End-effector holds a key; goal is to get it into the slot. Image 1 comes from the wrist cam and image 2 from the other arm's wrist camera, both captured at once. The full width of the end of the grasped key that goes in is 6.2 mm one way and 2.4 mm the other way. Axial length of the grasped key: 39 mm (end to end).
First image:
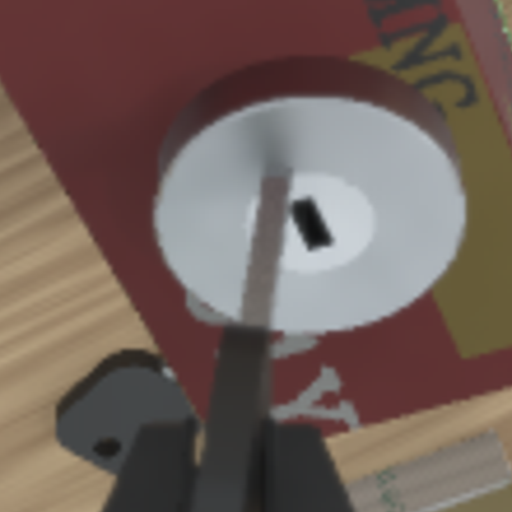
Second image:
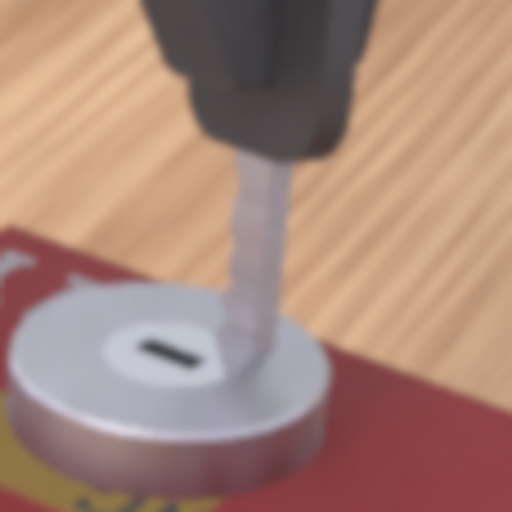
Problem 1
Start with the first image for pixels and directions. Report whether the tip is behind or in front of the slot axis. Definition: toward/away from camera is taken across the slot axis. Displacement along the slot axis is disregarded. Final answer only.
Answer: In front

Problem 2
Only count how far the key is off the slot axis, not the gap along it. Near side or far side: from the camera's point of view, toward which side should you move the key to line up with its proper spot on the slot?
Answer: Far side

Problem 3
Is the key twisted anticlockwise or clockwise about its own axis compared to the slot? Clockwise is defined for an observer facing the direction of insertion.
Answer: Clockwise

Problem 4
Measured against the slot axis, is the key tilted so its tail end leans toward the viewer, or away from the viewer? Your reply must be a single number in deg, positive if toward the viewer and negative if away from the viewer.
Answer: -10

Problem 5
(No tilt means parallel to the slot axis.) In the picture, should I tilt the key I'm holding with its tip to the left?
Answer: Yes
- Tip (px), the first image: (279, 172)
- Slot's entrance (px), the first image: (310, 223)
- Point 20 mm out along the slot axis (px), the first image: (318, 398)
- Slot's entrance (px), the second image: (170, 354)
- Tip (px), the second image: (240, 373)
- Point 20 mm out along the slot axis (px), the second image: (186, 145)
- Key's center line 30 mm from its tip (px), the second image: (272, 26)
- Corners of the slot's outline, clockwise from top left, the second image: (132, 348), (149, 337), (207, 360), (191, 371)
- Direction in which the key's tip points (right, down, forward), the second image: [-0.08, 0.90, 0.42]
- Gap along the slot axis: 0.6 mm
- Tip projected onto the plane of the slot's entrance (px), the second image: (239, 379)
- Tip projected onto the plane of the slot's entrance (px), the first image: (279, 167)
